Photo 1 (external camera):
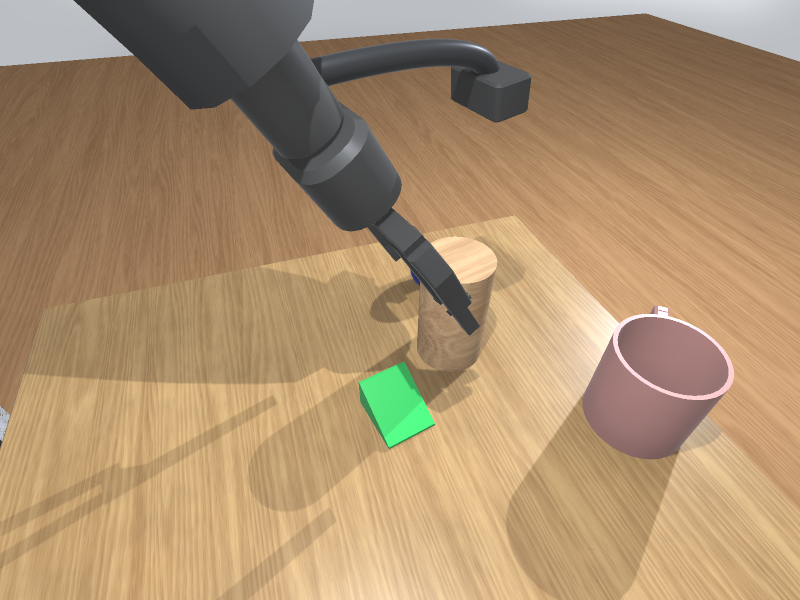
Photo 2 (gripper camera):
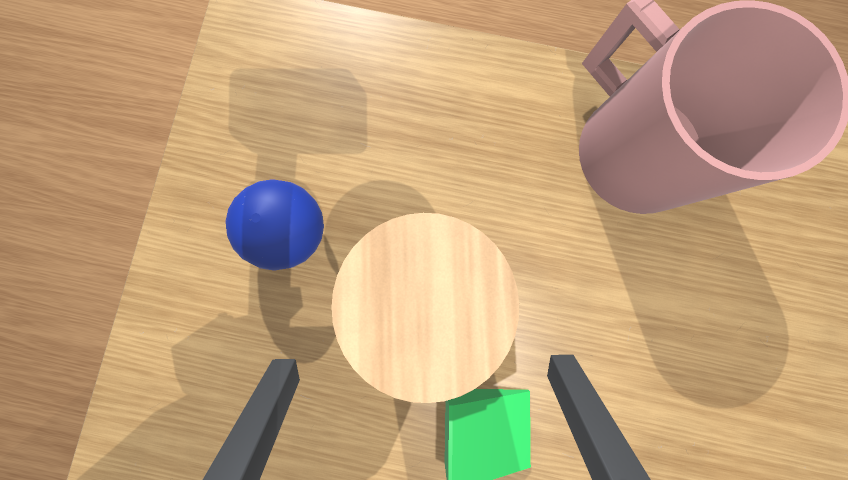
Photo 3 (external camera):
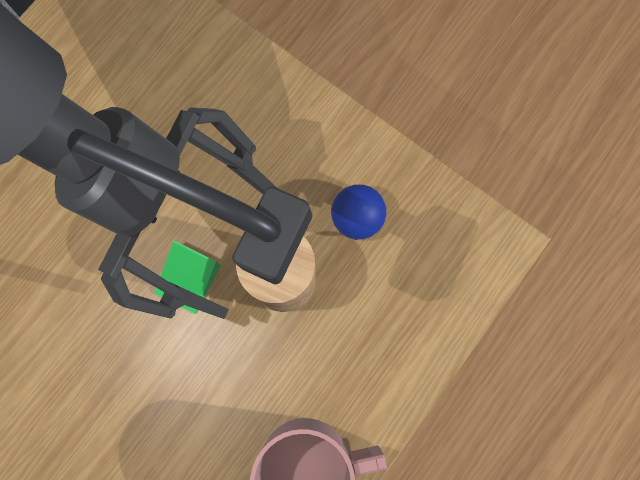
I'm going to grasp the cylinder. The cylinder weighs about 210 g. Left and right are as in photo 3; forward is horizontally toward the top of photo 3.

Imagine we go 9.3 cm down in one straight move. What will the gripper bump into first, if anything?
The table
